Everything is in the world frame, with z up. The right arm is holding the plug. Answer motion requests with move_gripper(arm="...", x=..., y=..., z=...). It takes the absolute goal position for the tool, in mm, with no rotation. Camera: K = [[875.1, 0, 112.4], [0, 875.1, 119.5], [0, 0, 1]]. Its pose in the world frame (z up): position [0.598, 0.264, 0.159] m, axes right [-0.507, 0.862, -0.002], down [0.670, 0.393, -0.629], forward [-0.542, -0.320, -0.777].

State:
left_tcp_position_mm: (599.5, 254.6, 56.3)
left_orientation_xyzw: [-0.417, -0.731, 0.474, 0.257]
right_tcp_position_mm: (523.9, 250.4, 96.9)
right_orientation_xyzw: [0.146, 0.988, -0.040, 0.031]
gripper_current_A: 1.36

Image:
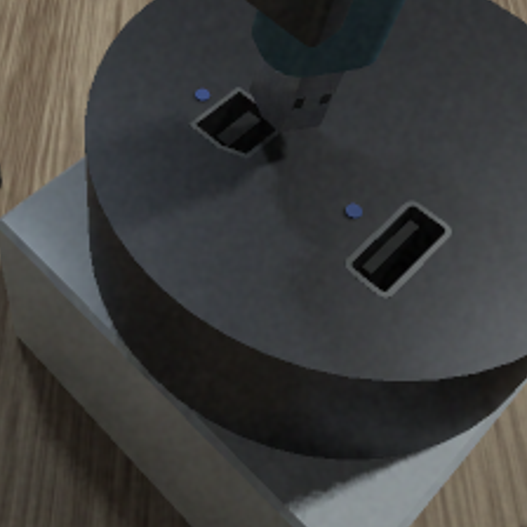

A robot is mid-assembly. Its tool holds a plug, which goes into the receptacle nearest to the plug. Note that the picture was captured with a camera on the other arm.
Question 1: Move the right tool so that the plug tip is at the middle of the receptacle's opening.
move_gripper(arm="right", x=525.5, y=244.9, z=91.8)

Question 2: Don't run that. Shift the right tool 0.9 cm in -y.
move_gripper(arm="right", x=523.9, y=241.4, z=96.9)
